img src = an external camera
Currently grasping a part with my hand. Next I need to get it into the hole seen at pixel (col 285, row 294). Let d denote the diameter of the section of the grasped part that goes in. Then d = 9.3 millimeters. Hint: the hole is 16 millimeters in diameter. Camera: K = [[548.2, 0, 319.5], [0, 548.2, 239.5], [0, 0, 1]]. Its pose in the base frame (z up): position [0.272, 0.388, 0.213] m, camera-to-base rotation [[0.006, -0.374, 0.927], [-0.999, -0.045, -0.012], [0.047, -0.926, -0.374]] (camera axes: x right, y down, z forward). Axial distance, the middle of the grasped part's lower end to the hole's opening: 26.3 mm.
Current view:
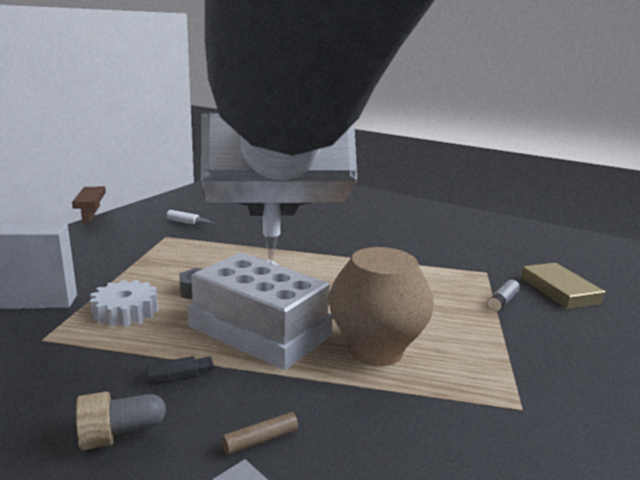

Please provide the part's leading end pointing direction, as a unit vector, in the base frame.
[0.00, 0.01, -1.00]
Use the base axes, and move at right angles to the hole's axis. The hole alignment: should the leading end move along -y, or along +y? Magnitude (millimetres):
11.3 mm -y
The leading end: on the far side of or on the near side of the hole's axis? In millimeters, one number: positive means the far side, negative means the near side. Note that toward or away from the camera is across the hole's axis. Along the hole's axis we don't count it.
-2.3
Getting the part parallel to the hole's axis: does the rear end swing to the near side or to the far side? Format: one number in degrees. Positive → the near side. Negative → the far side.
0
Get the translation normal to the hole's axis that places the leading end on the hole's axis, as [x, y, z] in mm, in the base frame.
[3.1, -11.3, 0.0]
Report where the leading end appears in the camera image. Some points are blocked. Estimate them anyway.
(270, 264)
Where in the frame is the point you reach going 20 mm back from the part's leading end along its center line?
(271, 239)
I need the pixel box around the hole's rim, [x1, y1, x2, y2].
[274, 289, 295, 299]
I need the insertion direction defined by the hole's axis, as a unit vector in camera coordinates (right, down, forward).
[-0.05, 0.93, 0.37]
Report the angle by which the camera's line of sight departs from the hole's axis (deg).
62
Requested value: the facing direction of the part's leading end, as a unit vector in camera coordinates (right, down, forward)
[-0.06, 0.93, 0.37]
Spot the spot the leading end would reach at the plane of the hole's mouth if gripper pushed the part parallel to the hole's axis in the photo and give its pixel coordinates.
(270, 295)
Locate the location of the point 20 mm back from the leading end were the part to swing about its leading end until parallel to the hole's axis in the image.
(270, 239)
